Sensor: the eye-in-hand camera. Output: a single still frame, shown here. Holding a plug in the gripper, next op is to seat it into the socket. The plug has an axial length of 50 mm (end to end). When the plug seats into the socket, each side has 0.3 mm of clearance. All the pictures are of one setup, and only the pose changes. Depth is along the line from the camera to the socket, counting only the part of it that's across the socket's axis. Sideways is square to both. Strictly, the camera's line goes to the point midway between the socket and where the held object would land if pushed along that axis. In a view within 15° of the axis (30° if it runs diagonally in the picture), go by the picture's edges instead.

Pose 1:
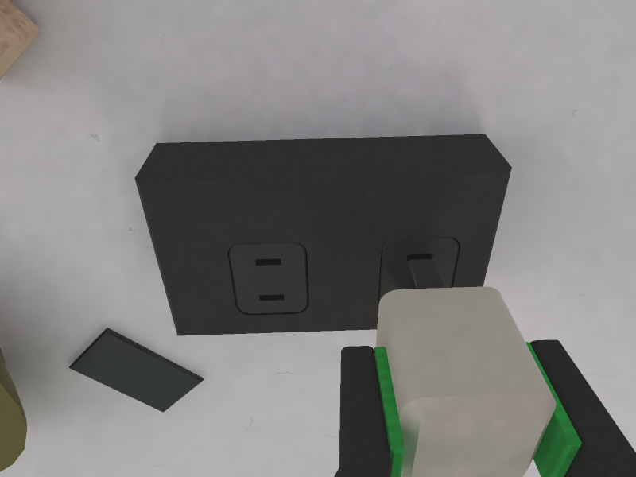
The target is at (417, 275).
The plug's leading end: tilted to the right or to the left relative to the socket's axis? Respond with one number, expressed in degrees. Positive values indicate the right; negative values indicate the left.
0

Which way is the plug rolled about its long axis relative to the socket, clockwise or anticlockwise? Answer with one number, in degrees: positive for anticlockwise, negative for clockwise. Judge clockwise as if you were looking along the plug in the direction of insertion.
0

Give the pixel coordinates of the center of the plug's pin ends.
(418, 279)

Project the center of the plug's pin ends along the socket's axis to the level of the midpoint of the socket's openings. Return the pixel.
(417, 275)

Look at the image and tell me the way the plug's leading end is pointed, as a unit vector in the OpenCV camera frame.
[-0.03, -0.57, 0.82]

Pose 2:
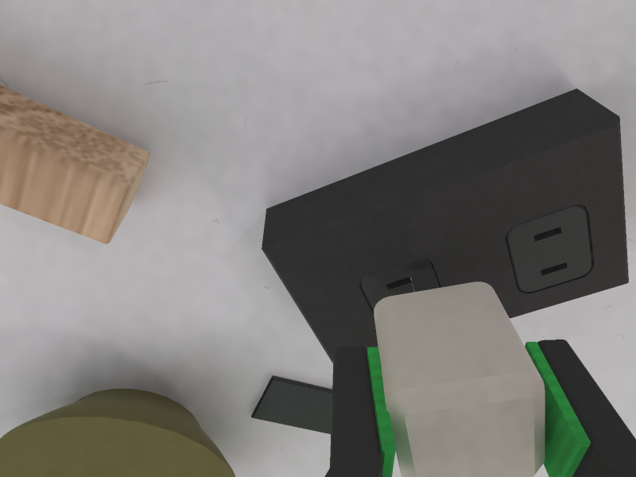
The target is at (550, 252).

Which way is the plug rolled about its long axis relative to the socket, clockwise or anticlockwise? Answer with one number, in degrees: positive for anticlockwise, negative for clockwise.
-10

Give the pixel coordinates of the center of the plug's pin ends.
(423, 290)

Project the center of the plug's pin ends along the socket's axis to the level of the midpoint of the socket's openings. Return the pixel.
(422, 286)

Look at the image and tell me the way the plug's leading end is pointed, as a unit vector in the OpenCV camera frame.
[0.03, -0.47, 0.88]

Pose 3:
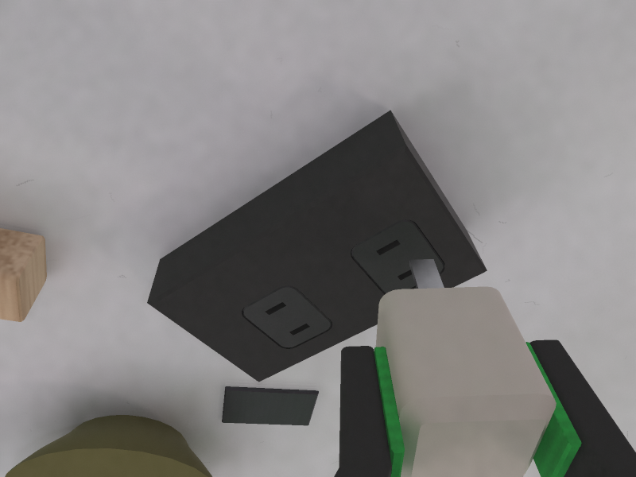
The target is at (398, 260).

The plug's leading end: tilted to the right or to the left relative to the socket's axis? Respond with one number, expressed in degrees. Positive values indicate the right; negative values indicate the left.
+1

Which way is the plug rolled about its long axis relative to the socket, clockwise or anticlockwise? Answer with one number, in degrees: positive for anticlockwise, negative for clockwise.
-34

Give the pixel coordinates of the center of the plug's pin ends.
(418, 279)

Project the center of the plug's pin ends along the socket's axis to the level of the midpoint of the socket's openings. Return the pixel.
(410, 254)

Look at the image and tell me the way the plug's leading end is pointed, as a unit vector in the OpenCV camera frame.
[-0.03, -0.57, 0.82]

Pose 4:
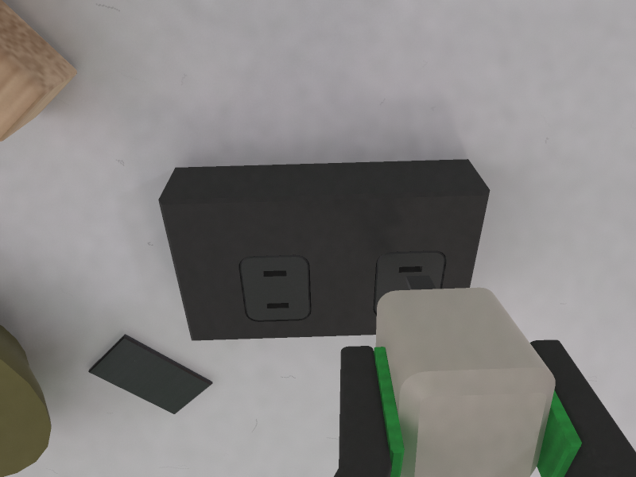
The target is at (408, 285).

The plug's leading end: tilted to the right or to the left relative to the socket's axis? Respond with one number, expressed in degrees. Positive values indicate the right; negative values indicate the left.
-3

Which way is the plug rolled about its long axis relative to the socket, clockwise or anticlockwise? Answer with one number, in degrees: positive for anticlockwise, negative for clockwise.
0

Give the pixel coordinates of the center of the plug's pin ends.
(415, 297)

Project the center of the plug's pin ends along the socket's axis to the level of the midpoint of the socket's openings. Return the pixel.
(407, 271)

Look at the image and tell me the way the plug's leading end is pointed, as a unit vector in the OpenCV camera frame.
[-0.03, -0.40, 0.92]

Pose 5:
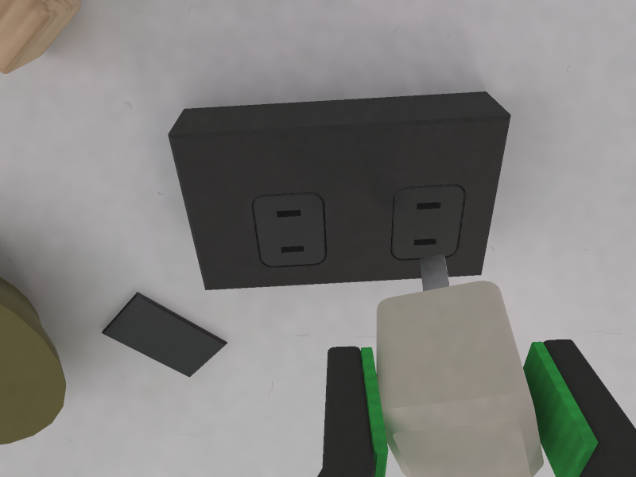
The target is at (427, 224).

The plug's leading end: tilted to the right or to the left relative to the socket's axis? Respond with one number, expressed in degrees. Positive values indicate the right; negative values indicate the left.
+8

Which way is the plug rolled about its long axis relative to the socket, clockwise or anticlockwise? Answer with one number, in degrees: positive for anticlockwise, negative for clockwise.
+18

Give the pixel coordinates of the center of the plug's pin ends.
(437, 274)

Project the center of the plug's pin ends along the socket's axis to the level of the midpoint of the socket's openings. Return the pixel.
(423, 237)

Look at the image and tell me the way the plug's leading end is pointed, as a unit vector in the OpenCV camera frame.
[0.10, -0.61, 0.78]

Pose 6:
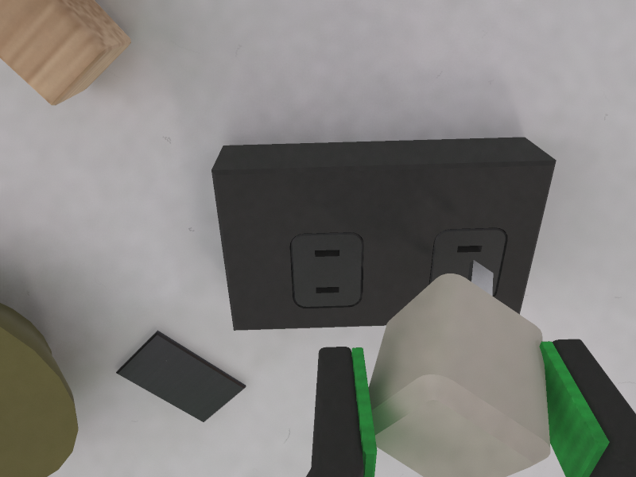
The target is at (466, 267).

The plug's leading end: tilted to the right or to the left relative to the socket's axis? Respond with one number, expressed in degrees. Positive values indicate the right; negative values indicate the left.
+20

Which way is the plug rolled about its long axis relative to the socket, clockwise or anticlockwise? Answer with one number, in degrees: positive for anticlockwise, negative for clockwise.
-31

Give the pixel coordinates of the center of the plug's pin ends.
(465, 280)

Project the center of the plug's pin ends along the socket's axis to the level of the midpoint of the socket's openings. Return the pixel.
(454, 260)

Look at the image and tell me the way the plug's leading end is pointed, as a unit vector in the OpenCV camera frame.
[0.31, -0.56, 0.77]

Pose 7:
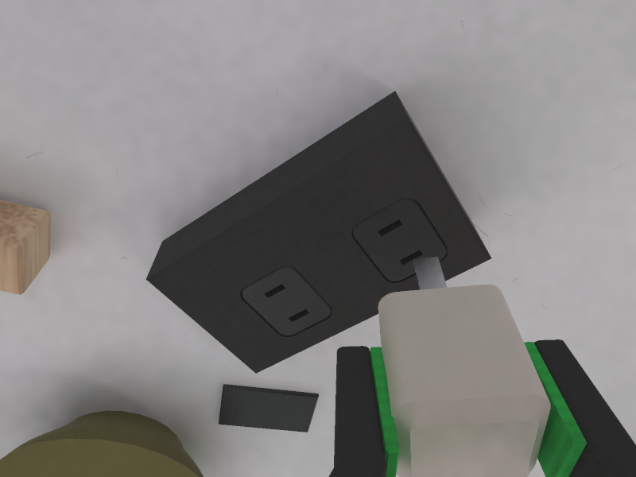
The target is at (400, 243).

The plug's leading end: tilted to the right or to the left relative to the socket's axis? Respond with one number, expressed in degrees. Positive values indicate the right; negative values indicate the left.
+3

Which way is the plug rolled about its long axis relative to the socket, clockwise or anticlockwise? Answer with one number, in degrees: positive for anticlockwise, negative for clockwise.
-27

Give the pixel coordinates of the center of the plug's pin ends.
(425, 277)

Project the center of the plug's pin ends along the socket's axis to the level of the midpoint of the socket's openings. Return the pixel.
(417, 251)

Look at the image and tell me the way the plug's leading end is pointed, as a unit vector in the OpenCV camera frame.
[0.02, -0.59, 0.81]

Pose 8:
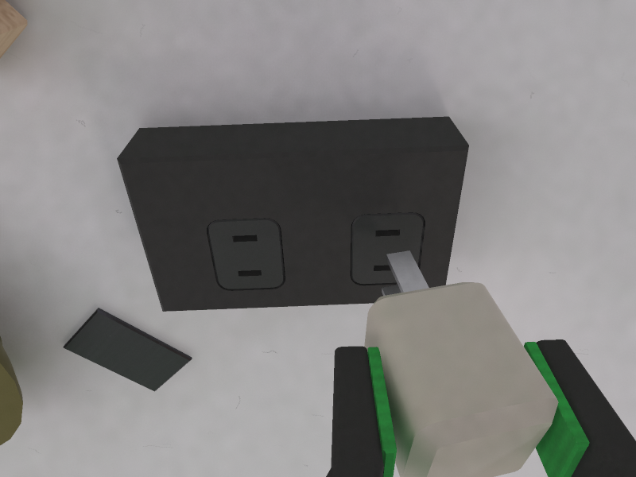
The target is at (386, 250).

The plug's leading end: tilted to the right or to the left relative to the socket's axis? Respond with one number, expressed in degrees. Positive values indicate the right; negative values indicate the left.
-8

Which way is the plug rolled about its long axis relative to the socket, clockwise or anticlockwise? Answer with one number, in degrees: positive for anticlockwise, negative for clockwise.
-1

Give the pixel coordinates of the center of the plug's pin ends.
(394, 270)

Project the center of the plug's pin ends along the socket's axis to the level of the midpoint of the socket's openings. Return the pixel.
(387, 243)

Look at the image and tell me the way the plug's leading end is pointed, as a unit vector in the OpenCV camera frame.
[-0.21, -0.66, 0.72]
